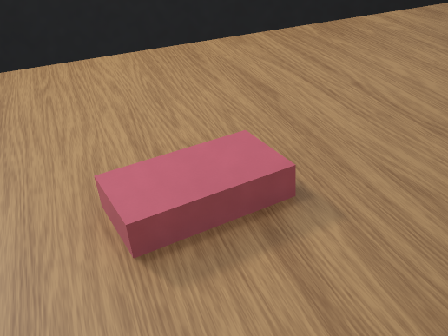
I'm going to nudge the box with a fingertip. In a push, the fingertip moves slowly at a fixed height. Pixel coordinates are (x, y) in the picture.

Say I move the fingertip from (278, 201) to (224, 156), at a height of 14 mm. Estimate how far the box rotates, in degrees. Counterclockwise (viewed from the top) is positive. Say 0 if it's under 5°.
45
